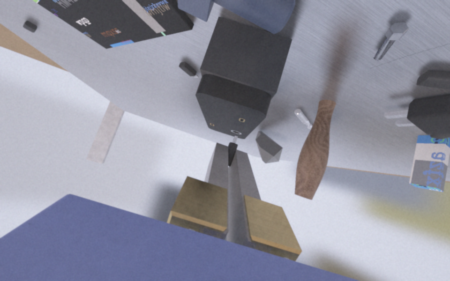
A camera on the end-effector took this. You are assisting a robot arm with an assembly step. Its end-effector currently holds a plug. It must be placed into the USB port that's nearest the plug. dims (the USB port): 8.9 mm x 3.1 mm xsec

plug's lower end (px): (236, 136)
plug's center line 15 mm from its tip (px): (230, 151)
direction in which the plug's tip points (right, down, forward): [0.33, -0.94, 0.07]
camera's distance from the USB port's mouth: 16.3 cm
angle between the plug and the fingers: 69.6°
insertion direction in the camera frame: [0.30, -0.95, 0.11]
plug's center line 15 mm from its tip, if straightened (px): (231, 151)
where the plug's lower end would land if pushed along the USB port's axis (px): (241, 119)
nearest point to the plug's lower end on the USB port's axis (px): (236, 136)

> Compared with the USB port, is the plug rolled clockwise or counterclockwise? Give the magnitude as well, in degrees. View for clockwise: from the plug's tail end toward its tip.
Can't tell exactly from this view: probably between 13.0° clockwise and 38.0° counterclockwise. A closer look or another angle would help.

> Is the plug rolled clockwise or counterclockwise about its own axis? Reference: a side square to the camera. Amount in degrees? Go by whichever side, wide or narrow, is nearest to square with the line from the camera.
Hard to tell from this view: probably between 39.0° clockwise and 12.0° counterclockwise. A closer look or another angle would help.

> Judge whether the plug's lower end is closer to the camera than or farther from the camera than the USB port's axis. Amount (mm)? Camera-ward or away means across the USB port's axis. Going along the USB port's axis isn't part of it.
Unclear from this view: somewhere between 12.0 mm closer and 3.0 mm farther. I'd look again from closer, or from another side.

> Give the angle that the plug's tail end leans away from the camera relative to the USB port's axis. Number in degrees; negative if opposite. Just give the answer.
2.4
